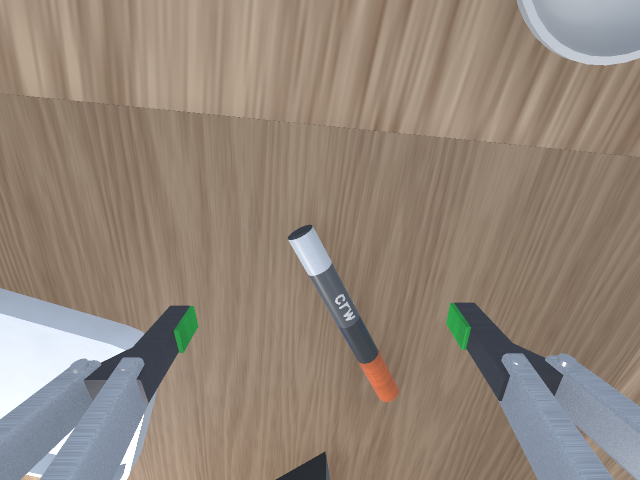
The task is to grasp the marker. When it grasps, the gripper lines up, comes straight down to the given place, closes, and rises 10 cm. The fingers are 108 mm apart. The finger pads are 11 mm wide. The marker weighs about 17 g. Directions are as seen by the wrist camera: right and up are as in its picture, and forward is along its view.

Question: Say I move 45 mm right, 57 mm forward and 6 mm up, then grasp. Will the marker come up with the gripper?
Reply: Yes.

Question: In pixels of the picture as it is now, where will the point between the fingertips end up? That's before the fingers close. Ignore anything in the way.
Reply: (393, 282)

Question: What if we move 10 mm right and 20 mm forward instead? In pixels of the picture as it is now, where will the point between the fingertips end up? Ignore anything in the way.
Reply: (341, 304)

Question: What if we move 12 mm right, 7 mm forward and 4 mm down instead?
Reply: (347, 319)

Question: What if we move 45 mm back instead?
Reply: (323, 354)
